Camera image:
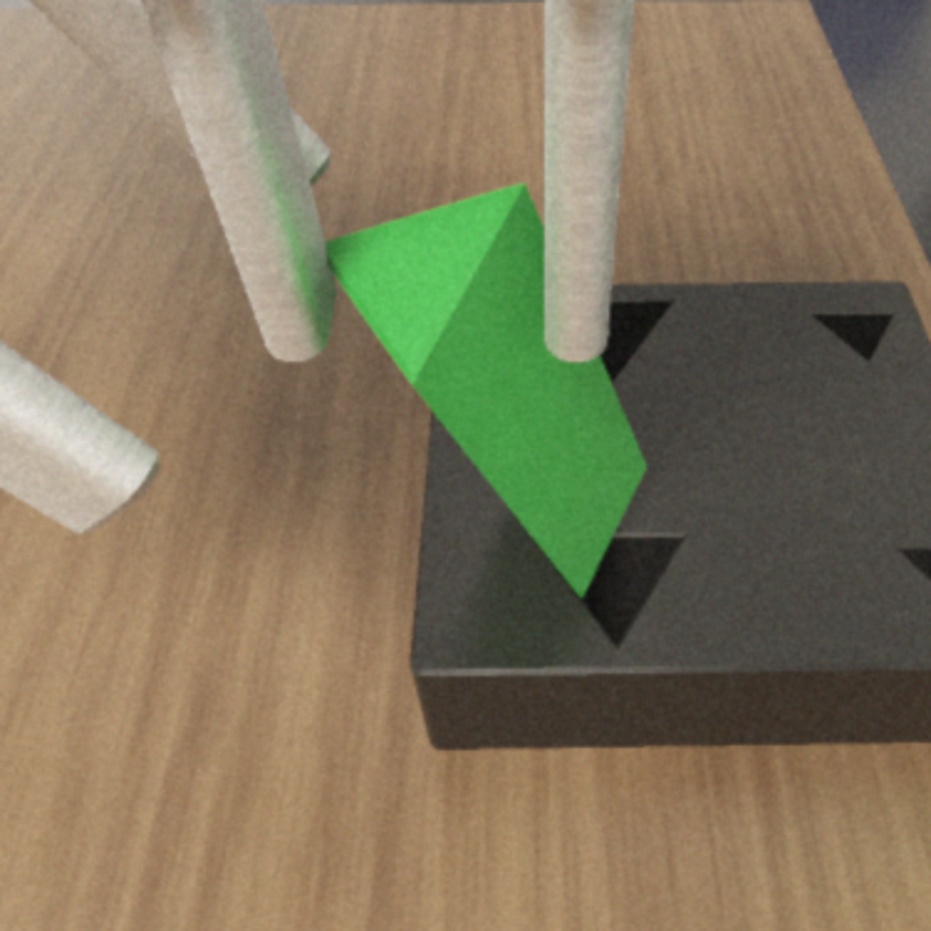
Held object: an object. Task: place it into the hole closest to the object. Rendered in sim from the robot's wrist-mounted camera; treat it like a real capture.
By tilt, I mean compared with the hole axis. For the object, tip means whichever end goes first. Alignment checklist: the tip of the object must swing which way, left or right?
left

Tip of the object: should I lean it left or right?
Left.

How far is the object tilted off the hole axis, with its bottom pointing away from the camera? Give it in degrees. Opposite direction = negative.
16

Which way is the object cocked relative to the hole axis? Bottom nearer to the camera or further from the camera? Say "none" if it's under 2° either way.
Further

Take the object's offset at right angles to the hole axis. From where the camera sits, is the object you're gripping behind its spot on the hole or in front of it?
Behind

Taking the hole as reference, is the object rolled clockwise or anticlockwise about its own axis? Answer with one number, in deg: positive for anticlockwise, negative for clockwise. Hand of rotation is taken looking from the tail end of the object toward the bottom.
-1
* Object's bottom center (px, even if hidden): [578, 520]
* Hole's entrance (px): [611, 569]
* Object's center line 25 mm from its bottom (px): [549, 476]
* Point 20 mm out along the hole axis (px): [616, 519]
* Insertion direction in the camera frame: [0.00, 0.57, 0.82]
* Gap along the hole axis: 5.2 mm
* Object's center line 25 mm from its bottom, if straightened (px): [581, 452]
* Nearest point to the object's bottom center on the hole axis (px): [612, 557]
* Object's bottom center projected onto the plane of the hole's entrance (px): [577, 532]
